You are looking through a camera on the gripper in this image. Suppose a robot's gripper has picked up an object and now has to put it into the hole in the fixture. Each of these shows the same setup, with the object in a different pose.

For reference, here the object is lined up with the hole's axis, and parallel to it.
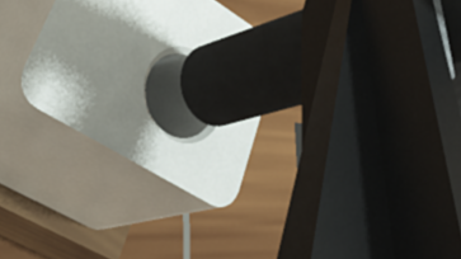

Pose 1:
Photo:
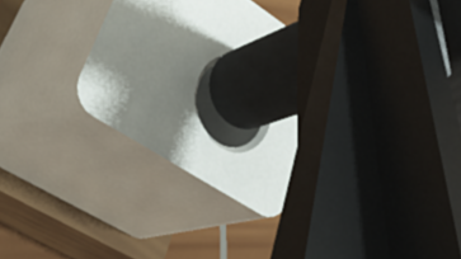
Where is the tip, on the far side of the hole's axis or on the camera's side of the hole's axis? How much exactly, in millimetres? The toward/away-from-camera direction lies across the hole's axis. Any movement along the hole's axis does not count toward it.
far side, 1.3 mm

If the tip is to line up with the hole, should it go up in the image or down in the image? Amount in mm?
down, 2.0 mm

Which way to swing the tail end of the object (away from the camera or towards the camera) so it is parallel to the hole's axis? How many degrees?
away, 8 degrees

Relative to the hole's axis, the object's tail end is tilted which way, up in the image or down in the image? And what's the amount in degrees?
up, 2 degrees

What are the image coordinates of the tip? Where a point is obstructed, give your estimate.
(244, 88)

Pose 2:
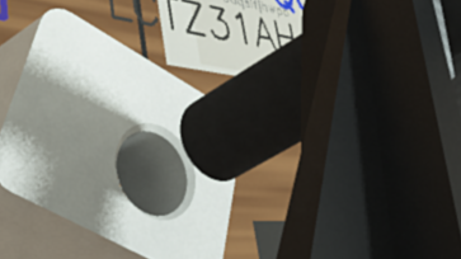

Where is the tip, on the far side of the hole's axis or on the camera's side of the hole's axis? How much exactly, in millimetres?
0.0 mm

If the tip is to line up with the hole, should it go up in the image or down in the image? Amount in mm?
0.0 mm

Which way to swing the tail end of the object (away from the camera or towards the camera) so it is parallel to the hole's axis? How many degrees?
0 degrees

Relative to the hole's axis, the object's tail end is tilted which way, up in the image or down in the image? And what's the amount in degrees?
up, 2 degrees

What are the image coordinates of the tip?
(214, 139)

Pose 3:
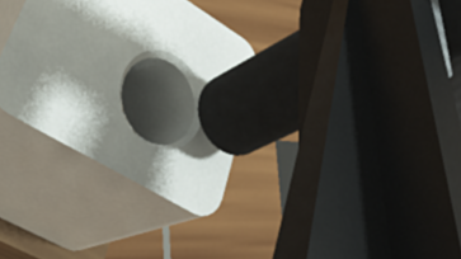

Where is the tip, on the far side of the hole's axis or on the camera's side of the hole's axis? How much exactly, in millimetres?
far side, 8.1 mm

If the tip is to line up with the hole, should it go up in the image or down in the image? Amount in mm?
up, 7.1 mm

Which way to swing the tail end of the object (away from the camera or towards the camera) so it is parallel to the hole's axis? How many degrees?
away, 4 degrees

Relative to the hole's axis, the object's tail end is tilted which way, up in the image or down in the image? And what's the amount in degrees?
up, 5 degrees

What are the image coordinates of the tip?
(233, 114)

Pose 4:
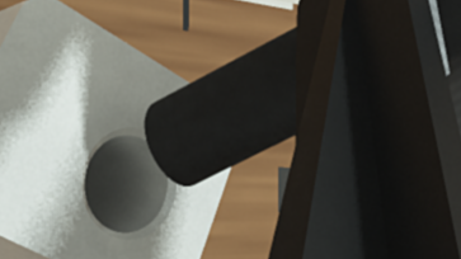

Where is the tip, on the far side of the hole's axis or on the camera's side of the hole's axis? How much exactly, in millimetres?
far side, 3.0 mm

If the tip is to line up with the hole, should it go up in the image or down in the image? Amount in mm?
down, 5.3 mm

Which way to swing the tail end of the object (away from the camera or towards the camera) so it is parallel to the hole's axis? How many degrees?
towards, 21 degrees

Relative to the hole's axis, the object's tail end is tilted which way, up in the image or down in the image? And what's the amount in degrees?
up, 15 degrees

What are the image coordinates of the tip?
(175, 142)

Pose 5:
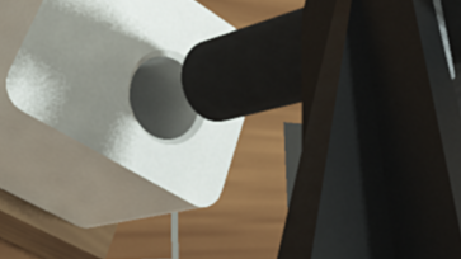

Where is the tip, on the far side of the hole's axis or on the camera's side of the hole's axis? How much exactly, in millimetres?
far side, 0.3 mm

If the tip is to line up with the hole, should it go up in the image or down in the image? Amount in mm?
down, 0.3 mm

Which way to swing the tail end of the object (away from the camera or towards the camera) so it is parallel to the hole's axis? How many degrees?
0 degrees

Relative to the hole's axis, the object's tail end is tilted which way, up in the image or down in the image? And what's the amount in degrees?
down, 1 degree

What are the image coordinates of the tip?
(215, 80)

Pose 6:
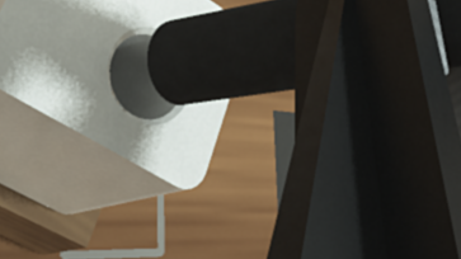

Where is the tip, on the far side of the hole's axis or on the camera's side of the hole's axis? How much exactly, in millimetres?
camera's side, 2.0 mm

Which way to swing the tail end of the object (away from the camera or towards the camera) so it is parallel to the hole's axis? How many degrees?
towards, 8 degrees

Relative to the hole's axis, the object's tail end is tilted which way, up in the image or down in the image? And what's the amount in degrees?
down, 7 degrees

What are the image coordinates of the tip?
(178, 62)

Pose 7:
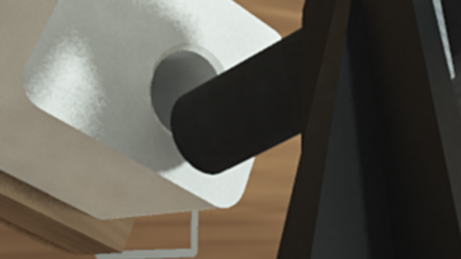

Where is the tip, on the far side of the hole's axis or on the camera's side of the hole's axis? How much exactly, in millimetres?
camera's side, 5.0 mm

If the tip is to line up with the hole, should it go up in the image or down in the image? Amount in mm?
up, 7.4 mm

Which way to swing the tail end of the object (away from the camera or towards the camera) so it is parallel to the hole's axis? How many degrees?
towards, 10 degrees

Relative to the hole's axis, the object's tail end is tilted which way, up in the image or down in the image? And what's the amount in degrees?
up, 13 degrees

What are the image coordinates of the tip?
(204, 132)
